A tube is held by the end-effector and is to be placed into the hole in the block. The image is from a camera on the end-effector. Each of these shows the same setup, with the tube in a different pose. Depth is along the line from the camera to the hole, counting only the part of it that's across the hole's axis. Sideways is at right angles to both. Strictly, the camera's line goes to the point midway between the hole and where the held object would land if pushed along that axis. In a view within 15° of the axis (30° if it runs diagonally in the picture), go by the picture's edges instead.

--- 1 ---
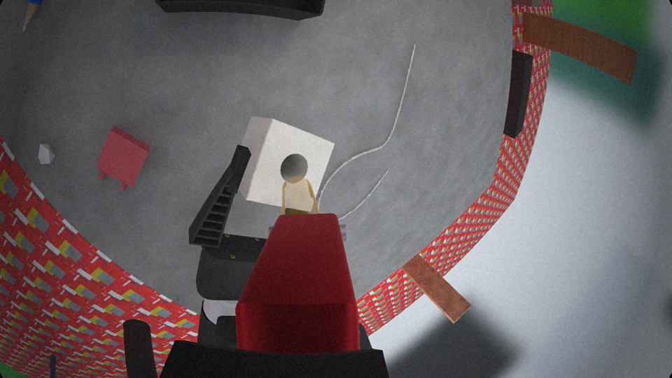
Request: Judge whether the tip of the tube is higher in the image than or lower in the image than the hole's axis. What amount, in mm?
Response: Lower, 11.9 mm
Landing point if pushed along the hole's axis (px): [283, 180]

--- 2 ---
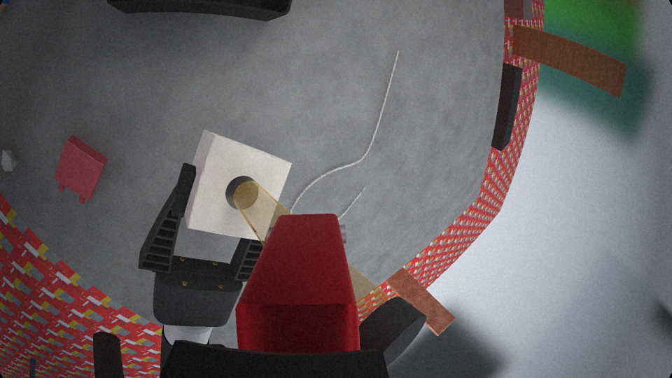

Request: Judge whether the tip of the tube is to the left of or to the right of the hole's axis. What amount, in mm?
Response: Right, 1.9 mm
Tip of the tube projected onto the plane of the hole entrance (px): [245, 192]

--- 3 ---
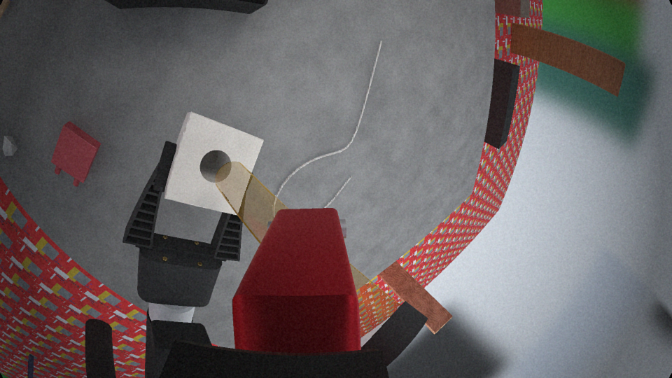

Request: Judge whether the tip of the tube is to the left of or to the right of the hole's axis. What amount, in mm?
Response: Right, 3.1 mm
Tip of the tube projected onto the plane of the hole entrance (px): [220, 165]

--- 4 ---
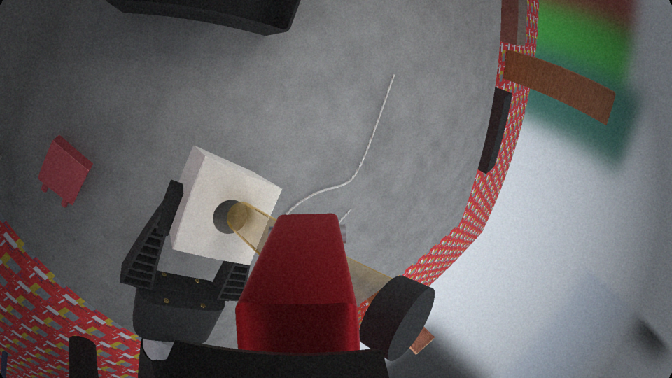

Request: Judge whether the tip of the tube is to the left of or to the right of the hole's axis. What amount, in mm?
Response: Right, 6.8 mm
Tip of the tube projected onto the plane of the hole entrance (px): [240, 216]

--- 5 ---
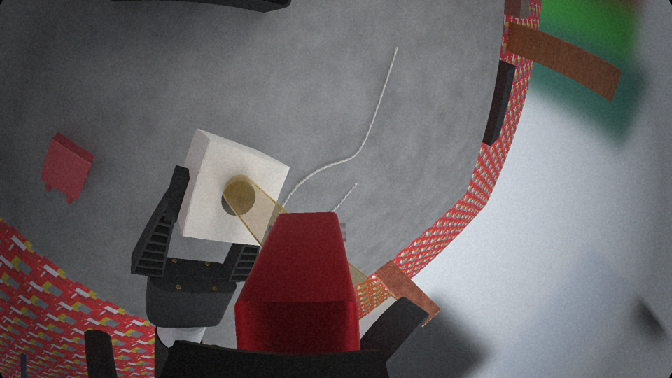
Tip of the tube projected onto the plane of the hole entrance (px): [237, 189]

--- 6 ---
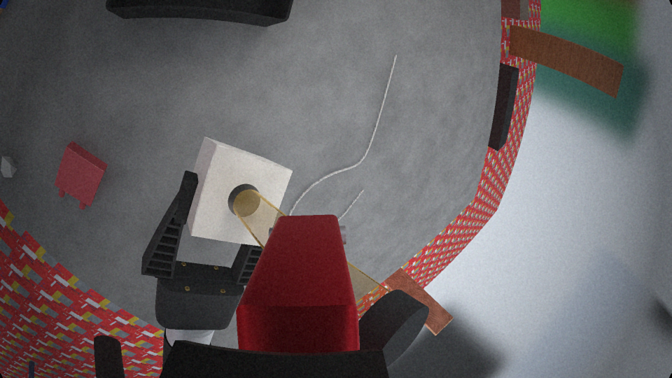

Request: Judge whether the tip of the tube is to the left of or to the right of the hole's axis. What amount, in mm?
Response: 0.0 mm
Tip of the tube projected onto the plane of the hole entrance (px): [244, 200]

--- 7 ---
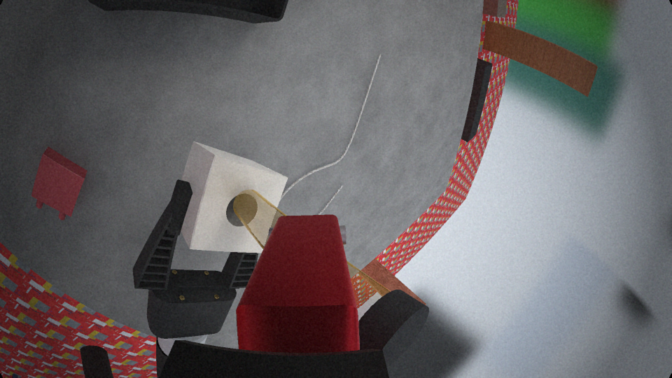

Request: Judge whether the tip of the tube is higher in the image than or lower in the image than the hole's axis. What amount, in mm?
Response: Higher, 5.4 mm
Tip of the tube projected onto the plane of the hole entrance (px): [245, 202]

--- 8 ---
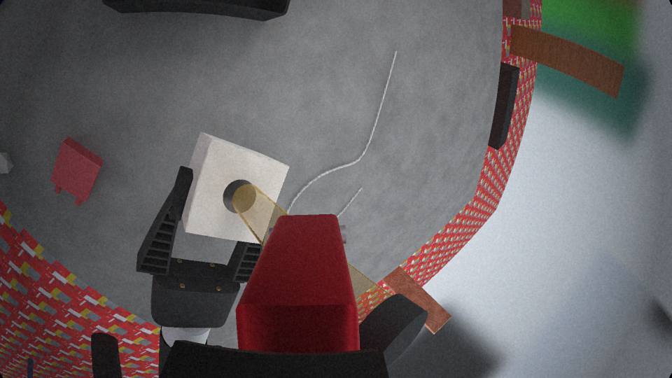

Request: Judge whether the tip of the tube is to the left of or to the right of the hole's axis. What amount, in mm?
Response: Right, 2.9 mm
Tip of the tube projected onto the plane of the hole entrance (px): [244, 195]
